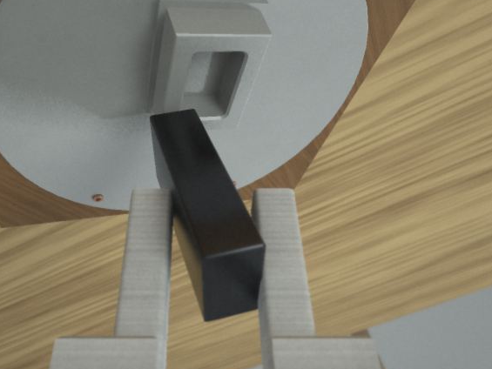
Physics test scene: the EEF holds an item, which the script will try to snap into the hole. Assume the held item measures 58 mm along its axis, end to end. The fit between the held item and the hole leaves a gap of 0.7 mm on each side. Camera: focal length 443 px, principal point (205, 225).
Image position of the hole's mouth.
(211, 88)
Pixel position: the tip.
(175, 144)
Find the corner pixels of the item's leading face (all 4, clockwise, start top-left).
(148, 115), (195, 107), (197, 170), (156, 178)
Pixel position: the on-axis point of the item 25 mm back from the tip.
(195, 194)
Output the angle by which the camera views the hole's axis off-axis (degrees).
46.8
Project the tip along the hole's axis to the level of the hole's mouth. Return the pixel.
(171, 131)
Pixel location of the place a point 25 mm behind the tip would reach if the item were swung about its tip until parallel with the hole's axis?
(194, 211)
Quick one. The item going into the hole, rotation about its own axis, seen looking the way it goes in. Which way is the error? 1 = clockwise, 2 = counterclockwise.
2
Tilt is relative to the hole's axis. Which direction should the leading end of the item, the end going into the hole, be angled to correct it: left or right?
right
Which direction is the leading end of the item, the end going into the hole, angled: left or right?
left
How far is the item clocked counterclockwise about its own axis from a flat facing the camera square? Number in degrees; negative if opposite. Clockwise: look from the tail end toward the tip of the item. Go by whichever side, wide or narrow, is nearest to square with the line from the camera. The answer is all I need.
-15.0
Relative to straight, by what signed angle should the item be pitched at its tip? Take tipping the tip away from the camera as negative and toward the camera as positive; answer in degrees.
+16.5°
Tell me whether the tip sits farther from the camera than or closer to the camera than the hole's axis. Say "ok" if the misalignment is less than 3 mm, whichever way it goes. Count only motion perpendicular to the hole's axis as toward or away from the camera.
Farther
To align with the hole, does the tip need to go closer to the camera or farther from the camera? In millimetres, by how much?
12.2 mm closer
